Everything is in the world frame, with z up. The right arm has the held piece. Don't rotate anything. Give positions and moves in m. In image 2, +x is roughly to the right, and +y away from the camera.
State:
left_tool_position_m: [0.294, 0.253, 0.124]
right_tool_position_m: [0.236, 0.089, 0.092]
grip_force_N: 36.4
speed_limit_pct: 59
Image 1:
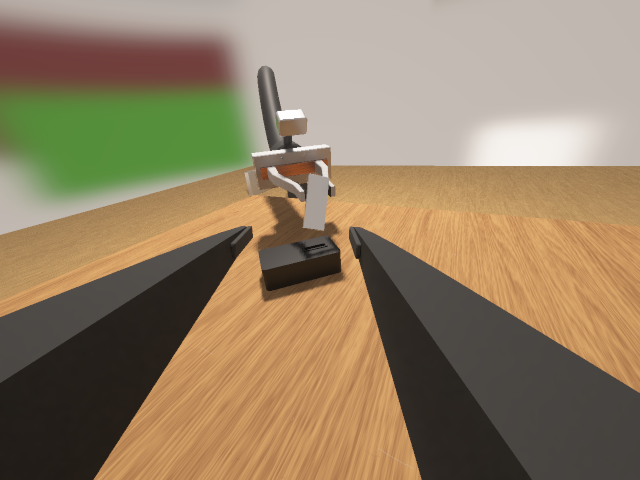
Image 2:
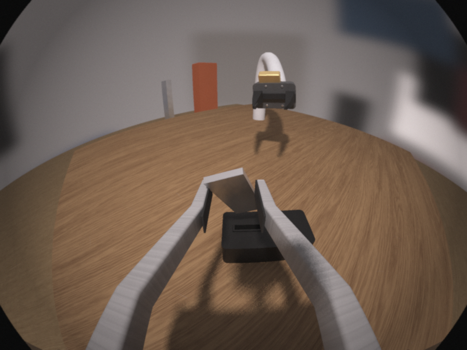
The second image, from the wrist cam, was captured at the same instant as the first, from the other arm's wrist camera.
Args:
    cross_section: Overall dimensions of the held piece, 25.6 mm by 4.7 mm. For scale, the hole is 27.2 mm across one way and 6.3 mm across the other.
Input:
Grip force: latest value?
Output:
36.4 N
